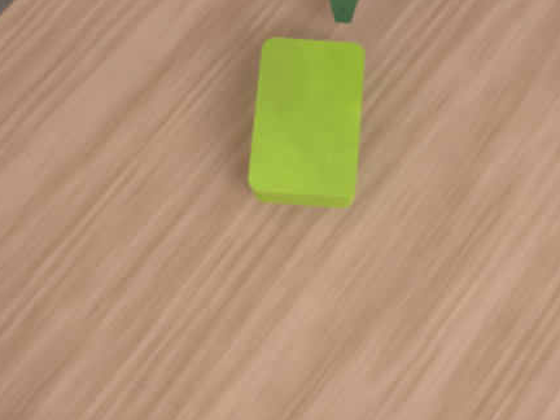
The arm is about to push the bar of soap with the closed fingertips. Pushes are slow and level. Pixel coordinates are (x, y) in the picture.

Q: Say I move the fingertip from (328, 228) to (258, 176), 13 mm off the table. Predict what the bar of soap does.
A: It slides, and turns clockwise by about 25° (seen from above).
